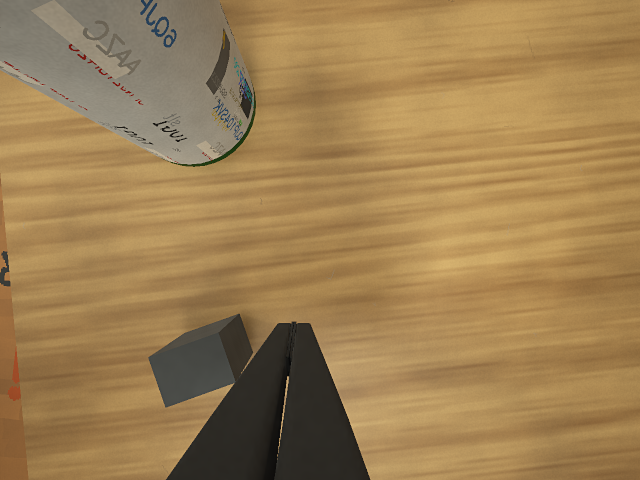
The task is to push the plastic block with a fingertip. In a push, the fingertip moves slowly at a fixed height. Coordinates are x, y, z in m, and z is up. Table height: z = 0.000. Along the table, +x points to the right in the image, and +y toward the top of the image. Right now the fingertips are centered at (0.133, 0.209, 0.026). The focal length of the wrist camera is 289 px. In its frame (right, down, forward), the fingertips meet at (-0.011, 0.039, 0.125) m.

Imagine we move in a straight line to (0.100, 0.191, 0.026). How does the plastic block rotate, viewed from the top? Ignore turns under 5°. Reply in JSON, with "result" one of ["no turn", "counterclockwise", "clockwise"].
{"result": "clockwise"}

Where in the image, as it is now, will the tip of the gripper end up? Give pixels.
(217, 371)

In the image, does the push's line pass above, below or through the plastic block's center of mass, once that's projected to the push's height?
Below it

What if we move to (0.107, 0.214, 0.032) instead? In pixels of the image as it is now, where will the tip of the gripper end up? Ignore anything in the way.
(232, 320)

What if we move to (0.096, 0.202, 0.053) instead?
(180, 374)
